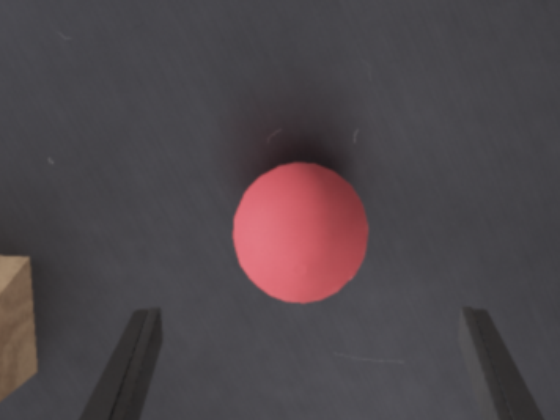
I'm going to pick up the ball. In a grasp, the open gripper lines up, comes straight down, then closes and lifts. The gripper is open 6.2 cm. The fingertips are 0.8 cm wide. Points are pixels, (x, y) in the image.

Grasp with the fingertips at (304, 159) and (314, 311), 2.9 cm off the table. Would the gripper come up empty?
No
